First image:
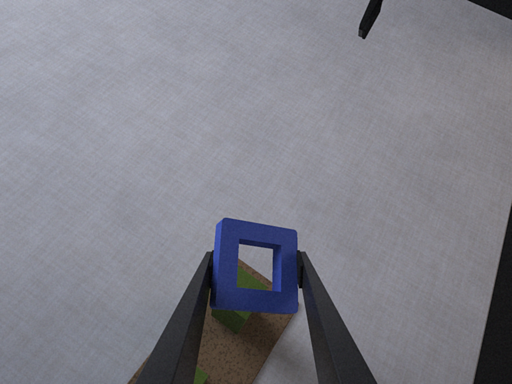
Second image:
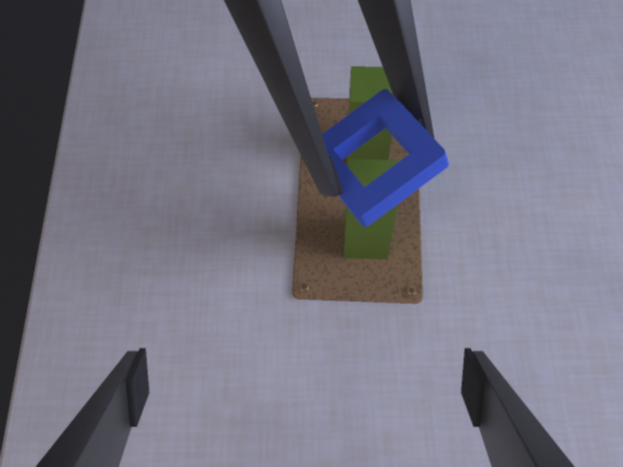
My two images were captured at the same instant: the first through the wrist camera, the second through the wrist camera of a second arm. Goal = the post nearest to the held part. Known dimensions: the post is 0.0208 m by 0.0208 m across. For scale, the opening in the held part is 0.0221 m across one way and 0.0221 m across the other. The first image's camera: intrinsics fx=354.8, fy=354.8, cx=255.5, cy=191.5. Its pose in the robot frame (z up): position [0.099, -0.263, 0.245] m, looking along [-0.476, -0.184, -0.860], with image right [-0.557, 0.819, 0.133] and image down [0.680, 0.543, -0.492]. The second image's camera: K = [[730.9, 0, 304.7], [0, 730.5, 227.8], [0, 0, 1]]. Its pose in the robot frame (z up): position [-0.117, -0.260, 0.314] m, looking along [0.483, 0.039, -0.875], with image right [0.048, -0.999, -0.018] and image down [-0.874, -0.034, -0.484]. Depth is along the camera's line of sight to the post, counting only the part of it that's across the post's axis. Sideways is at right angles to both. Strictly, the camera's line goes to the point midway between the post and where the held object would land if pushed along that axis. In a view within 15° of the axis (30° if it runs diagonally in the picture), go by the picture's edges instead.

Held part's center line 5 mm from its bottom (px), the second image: (375, 156)
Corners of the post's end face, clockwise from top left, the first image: (236, 264), (267, 287), (245, 319), (213, 295)
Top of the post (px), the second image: (373, 180)
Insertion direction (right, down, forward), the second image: [0.02, 0.48, 0.87]
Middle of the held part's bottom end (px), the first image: (252, 268)
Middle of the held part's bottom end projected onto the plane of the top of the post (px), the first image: (246, 281)
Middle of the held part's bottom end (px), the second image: (378, 162)
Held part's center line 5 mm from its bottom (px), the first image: (256, 266)
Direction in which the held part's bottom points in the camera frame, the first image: [-0.41, 0.35, 0.84]
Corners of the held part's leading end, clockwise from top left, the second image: (310, 160), (390, 100), (451, 165), (364, 229)
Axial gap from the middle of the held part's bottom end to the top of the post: 0.022 m

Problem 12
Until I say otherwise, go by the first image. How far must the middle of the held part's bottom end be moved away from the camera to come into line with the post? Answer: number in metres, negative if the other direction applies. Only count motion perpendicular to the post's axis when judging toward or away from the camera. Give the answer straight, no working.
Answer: -0.006

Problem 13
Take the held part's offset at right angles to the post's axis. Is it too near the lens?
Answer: No

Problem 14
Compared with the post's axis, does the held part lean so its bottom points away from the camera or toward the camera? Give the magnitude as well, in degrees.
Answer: Away, 0.5 deg

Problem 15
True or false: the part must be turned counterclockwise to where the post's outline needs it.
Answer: False

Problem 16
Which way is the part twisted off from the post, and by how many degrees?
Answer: Counterclockwise, 34.0°

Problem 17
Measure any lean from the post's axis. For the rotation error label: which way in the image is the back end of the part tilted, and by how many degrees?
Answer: Right, 18.1°

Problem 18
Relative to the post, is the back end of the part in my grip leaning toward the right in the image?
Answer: Yes
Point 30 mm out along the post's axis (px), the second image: (377, 137)
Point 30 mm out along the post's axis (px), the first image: (247, 274)
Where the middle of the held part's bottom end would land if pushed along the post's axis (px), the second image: (374, 192)
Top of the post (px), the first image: (241, 291)

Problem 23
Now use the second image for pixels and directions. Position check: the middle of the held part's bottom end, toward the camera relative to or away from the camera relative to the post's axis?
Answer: Toward

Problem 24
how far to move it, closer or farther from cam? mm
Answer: farther, 6 mm
